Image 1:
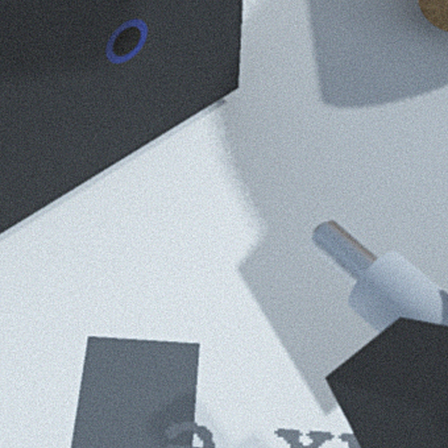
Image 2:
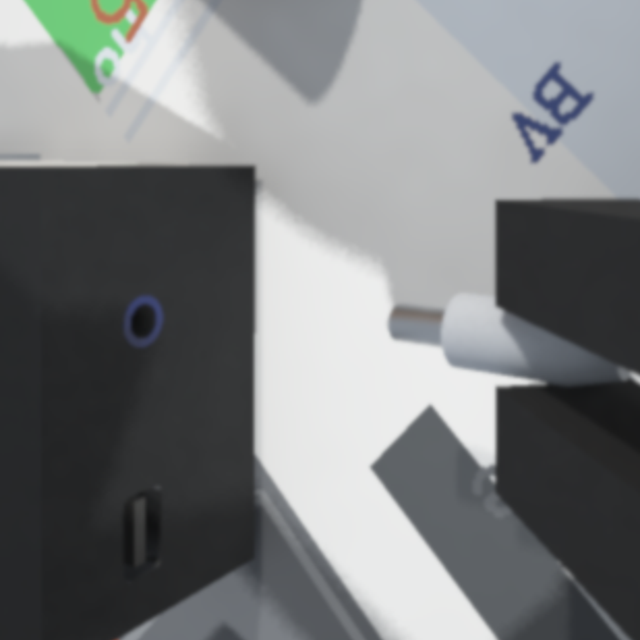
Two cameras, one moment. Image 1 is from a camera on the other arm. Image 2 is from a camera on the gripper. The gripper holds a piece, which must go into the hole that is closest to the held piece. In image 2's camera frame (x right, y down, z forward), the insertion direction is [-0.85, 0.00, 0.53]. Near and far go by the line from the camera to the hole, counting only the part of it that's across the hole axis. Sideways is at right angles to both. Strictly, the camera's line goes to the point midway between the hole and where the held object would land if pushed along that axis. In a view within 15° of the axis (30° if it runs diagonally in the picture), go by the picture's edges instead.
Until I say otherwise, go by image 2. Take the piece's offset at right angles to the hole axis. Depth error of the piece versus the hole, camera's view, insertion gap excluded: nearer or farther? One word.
farther
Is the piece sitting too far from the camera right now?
Yes
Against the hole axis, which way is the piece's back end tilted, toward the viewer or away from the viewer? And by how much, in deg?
2.7° toward
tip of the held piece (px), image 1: (318,231)
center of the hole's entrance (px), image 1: (126,41)
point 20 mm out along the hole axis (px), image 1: (206,113)
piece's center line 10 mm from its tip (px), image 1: (368,275)
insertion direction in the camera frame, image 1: [-0.62, -0.60, 0.50]
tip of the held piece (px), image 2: (394,321)
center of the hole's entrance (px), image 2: (143,321)
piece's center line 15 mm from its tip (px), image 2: (486,333)
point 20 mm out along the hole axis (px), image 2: (237,334)
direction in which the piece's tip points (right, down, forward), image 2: [-0.82, 0.00, 0.57]
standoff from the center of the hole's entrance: 0.0422 m
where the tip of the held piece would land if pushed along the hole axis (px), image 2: (182,296)
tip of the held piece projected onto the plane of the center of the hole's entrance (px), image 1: (143,71)
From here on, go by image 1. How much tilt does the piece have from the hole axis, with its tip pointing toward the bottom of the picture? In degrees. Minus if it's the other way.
+1.3
